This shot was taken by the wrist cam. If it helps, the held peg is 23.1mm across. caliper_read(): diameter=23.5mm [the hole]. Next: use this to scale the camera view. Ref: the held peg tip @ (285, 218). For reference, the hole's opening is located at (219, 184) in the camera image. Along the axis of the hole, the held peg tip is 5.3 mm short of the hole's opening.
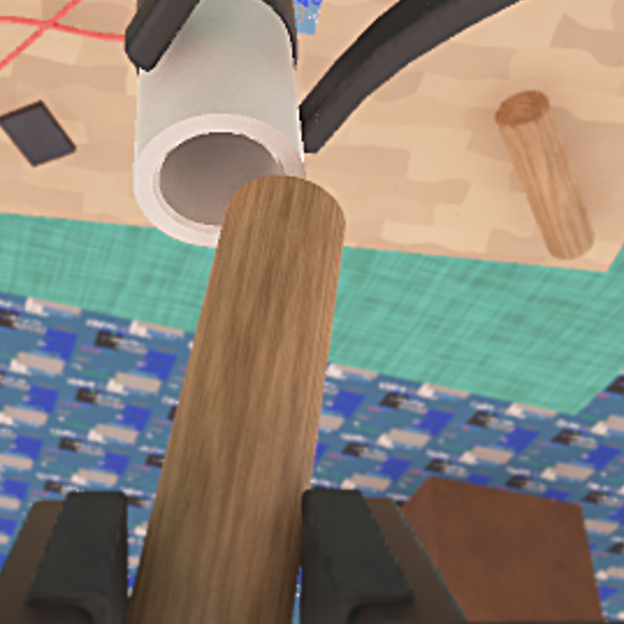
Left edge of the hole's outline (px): (158, 188)
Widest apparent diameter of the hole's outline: 122 px
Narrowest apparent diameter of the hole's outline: 93 px
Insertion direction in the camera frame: [-0.01, -0.76, 0.65]
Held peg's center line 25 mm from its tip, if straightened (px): (294, 314)
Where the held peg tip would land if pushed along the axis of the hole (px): (284, 199)

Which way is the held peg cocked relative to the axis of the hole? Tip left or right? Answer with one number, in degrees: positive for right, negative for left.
10.8

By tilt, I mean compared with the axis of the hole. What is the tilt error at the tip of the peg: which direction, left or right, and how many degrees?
Right, 10.8°

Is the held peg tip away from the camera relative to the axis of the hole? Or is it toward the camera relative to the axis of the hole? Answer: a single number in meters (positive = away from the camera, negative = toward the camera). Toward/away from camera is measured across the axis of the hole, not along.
0.0049

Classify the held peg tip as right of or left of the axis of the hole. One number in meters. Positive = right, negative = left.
0.0123
